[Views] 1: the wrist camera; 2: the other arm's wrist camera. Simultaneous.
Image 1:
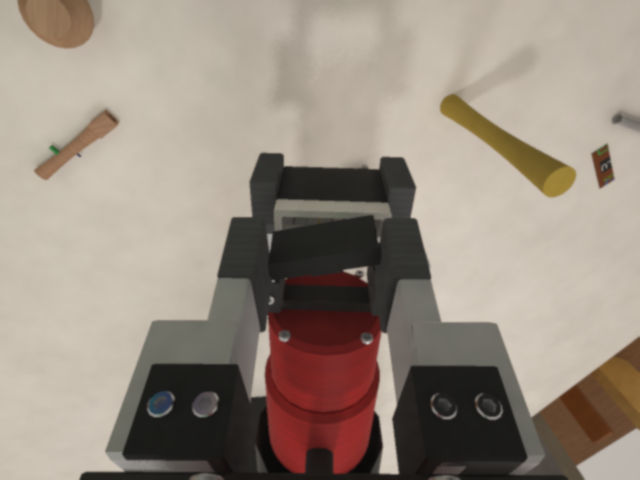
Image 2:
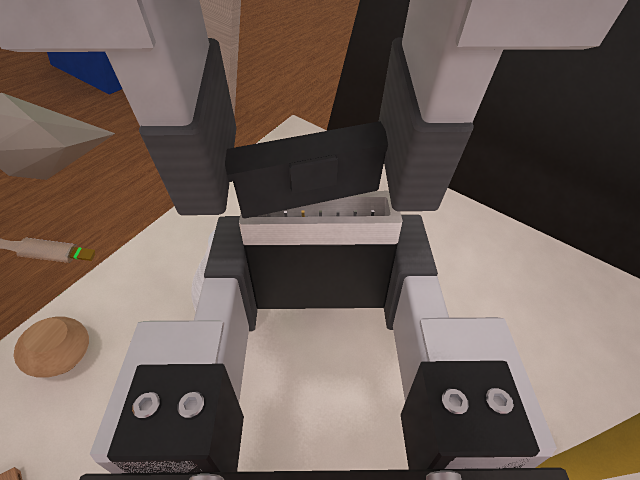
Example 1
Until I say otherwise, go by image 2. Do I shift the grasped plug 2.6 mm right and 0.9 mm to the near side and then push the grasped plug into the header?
No. Swing the grasped plug's tail end 10 degrees to the far side, pivoting on its leading end. Roll it 15 degrees clockwise, as seen from its tail end. Then make that move, and push it straight in.

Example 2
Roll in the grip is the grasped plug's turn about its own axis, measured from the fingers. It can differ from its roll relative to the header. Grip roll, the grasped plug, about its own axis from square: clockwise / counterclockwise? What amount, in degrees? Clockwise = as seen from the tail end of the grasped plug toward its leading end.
14 degrees counterclockwise

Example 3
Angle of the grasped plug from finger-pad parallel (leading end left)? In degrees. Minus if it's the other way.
0
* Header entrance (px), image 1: [332, 227]
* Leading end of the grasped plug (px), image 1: [324, 230]
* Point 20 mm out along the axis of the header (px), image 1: [332, 265]
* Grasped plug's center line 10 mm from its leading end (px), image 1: [323, 253]
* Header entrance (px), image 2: [320, 206]
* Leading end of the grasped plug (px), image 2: [309, 194]
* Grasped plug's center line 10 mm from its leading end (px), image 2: [308, 163]
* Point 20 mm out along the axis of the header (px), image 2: [320, 131]
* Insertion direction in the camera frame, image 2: [0.00, 0.70, 0.72]
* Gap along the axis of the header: 3.1 mm
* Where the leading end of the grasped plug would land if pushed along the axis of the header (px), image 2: [309, 204]
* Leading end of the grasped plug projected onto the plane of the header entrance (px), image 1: [324, 224]

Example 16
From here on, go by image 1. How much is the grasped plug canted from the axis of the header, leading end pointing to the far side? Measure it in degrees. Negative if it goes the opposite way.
-10

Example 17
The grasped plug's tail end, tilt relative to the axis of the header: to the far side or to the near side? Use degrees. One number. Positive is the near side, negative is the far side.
-10
